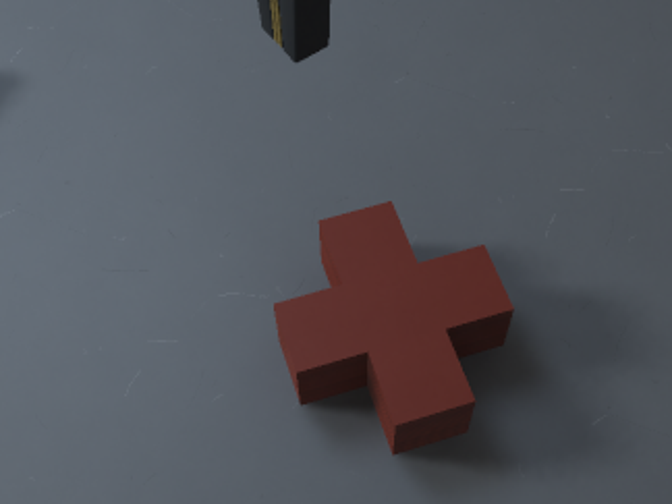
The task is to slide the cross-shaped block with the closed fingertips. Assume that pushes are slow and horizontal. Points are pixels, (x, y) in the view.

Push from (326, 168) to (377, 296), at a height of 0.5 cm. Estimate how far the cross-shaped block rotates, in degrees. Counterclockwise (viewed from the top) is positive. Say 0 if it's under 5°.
0
